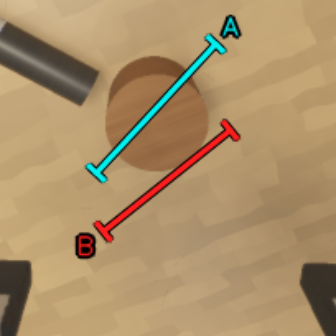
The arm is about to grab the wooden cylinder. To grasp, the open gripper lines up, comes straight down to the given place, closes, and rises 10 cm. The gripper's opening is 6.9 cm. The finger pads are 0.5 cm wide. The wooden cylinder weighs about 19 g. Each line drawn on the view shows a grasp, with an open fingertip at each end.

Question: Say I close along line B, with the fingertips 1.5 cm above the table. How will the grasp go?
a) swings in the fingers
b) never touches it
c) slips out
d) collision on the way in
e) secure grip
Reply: b
